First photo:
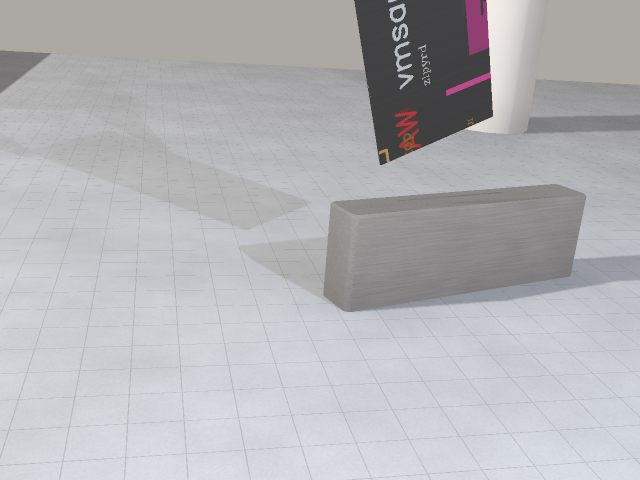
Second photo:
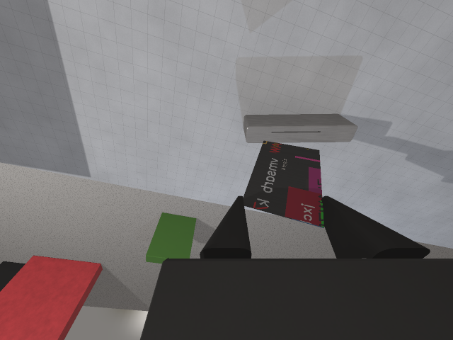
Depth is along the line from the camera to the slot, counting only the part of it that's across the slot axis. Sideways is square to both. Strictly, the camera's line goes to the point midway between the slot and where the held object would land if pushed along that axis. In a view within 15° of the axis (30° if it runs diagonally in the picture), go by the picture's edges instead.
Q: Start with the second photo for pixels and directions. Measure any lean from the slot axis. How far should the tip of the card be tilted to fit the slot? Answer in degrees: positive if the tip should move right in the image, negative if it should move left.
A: -19°

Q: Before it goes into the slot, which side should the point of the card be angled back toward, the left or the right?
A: It should be angled back toward the left.

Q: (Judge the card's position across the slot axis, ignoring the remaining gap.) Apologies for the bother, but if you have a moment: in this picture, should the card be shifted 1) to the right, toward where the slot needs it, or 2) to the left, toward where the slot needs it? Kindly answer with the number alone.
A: 1

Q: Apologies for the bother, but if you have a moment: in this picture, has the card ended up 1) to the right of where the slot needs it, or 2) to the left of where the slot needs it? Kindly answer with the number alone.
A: 2

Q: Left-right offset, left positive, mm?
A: 12.0 mm
